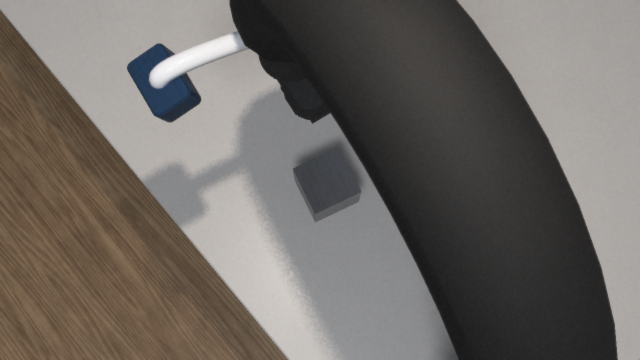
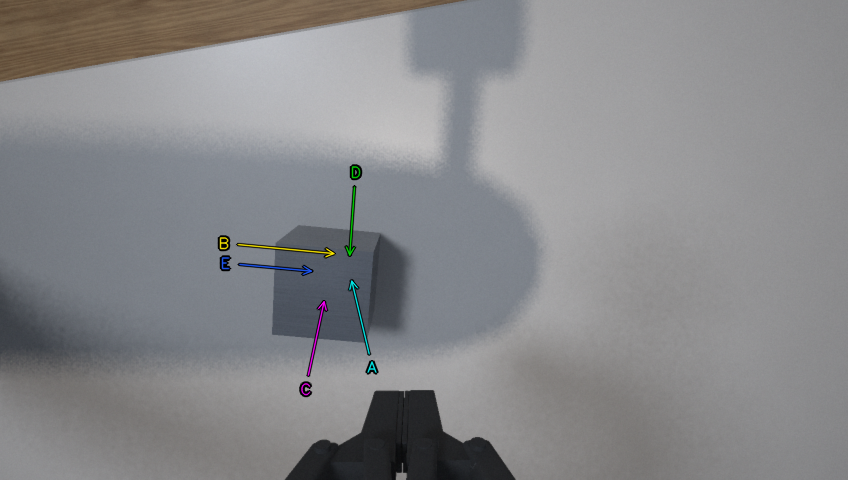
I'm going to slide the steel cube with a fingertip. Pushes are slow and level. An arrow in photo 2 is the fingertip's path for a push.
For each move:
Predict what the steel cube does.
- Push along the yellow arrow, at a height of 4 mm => It slides, and turns clockwise by about 50° (seen from above).
